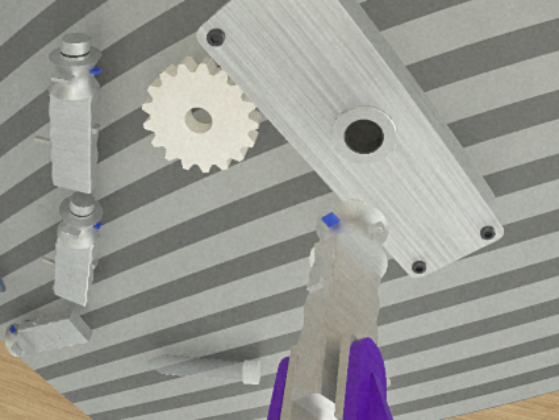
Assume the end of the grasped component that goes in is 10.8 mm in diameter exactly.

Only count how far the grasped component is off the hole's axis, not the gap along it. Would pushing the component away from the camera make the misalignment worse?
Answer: Yes

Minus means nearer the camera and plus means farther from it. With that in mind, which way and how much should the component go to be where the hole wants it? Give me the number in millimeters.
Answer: -7.7 mm

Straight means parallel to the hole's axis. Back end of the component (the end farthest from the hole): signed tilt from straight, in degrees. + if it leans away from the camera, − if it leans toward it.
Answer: 3°

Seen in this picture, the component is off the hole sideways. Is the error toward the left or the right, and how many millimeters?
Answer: Toward the left, 1.1 mm

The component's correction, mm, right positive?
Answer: 1.1 mm

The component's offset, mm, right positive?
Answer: -1.1 mm
